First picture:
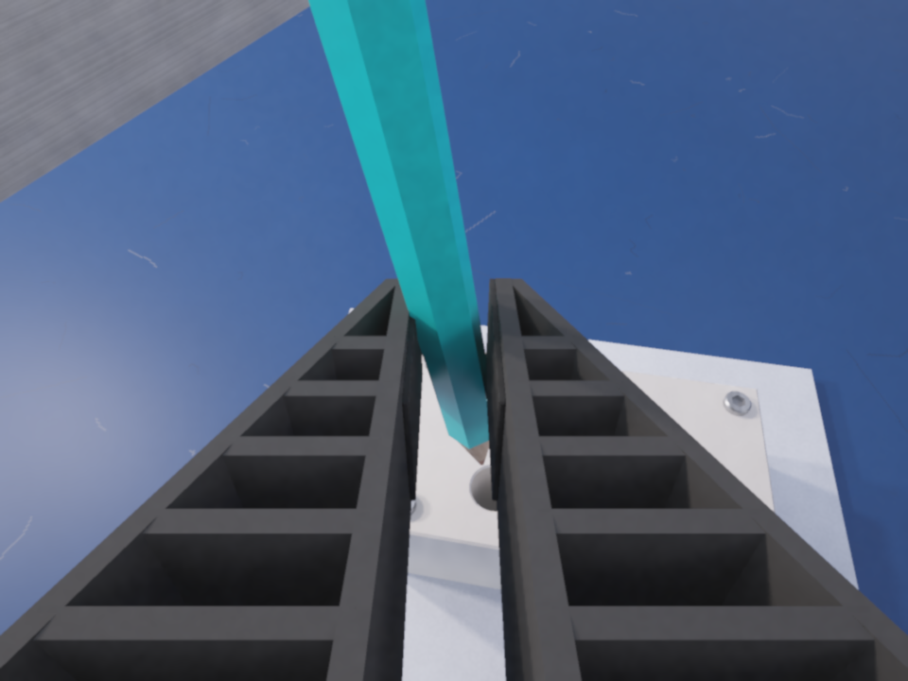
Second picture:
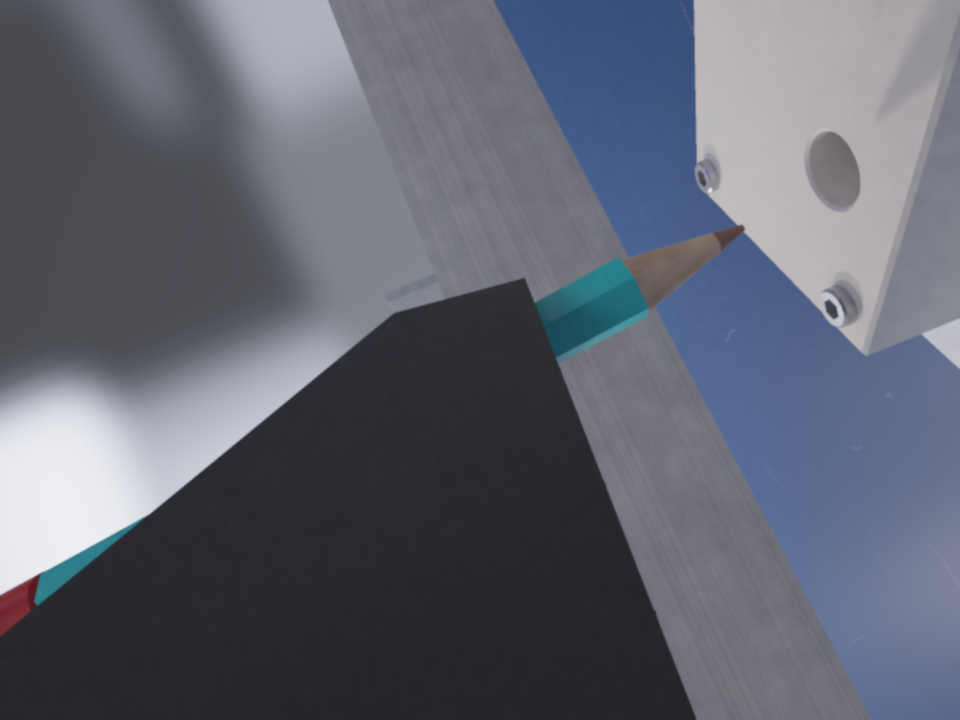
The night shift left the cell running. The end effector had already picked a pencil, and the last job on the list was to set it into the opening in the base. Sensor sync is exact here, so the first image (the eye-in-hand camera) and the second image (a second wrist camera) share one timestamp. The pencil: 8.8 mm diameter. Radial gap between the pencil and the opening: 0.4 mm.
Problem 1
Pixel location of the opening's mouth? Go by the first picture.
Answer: x=494, y=487

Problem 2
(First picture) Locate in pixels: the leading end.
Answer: x=481, y=463

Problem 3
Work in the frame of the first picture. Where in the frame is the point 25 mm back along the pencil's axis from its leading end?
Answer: x=465, y=396

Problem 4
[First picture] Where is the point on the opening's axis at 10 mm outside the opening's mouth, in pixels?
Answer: x=496, y=467

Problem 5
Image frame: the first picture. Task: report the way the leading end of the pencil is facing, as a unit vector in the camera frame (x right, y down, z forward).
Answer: [0.14, 0.58, 0.80]

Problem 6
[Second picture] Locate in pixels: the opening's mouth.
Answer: x=830, y=171

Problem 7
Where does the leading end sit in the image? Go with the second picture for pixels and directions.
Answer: x=743, y=227

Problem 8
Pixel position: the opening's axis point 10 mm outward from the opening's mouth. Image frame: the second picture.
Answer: x=754, y=203

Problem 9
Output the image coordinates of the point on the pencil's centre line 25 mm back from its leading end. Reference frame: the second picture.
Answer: x=566, y=323

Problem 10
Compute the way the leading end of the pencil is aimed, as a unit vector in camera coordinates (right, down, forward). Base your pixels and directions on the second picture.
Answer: [0.87, -0.47, -0.11]

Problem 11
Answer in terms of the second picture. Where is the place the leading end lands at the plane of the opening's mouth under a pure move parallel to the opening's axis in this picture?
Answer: x=829, y=192

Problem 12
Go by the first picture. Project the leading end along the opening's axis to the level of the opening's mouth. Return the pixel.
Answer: x=480, y=487

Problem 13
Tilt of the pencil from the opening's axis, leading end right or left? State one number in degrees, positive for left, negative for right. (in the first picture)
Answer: -8

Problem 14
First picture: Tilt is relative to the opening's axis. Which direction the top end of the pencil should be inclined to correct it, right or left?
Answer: It should be inclined to the right.

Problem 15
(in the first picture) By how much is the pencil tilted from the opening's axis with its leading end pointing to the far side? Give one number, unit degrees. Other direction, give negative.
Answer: 1

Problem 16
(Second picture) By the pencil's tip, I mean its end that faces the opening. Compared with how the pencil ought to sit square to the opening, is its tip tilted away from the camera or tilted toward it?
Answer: Toward it
